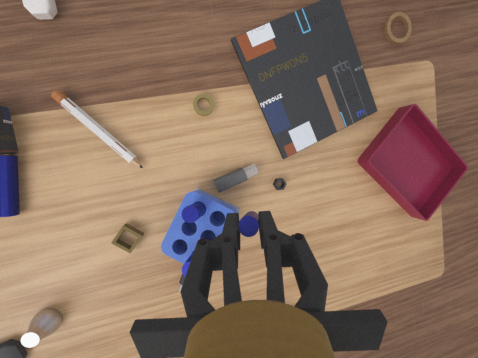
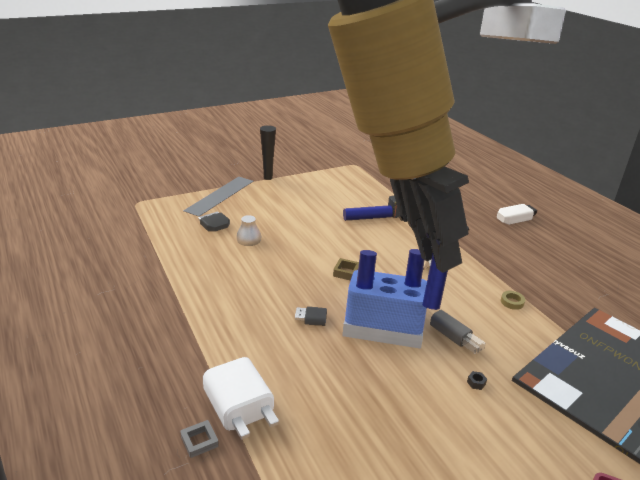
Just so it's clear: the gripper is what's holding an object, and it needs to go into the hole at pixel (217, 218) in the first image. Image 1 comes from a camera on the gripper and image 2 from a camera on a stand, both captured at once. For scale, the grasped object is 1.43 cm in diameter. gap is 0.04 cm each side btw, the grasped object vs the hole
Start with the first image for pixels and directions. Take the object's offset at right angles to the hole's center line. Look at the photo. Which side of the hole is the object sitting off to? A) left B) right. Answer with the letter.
B
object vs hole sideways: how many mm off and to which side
32.9 mm, right
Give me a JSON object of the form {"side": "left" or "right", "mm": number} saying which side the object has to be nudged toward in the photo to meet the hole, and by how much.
{"side": "left", "mm": 32.9}
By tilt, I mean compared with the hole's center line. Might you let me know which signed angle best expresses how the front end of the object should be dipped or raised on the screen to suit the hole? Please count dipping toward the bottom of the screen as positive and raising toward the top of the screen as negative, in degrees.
-5°
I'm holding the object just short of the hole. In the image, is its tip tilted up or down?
Down
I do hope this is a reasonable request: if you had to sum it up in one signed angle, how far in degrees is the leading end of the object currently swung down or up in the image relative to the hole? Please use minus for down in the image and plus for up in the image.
-5°
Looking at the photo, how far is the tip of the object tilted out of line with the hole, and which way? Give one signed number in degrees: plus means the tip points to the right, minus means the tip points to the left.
4°
